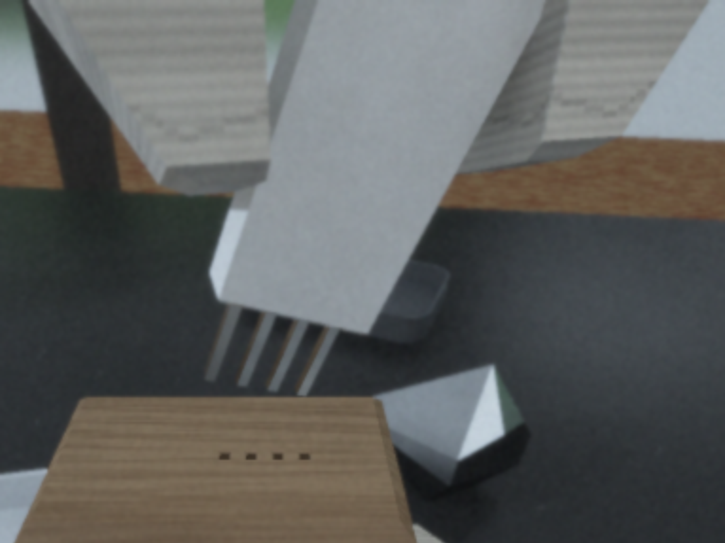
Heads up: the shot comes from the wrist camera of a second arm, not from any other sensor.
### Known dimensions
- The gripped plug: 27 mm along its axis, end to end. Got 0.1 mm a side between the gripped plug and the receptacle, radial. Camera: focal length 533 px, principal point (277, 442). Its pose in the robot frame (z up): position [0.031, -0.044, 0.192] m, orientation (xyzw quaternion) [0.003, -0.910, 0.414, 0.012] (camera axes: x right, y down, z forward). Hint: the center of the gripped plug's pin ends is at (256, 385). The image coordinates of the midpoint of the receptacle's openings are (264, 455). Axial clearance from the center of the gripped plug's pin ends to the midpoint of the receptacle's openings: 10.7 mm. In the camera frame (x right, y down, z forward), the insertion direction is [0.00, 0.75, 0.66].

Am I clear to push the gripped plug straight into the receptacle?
Not yet. Swing the gripped plug's rear end 21° to the left, pivoting on its tip. Twist it 15° clockwise, as seen from its rear end. Shift the gripped plug 0.6 mm to the right and 3.7 mm further from the camera. Then guide it straight in.
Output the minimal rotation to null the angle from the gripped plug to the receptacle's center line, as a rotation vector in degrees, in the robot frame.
[-1, 21, 0]
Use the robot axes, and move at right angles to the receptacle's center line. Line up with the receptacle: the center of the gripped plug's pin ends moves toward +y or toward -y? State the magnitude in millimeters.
-y, 3.7 mm
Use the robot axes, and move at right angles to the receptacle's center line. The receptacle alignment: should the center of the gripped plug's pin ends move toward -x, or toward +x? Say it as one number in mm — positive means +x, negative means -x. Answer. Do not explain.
-0.5
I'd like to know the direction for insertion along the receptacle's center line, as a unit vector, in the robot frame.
[-0.03, 0.00, -1.00]
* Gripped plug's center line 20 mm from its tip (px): (379, 97)
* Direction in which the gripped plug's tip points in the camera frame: [-0.36, 0.72, 0.59]
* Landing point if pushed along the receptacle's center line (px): (259, 483)
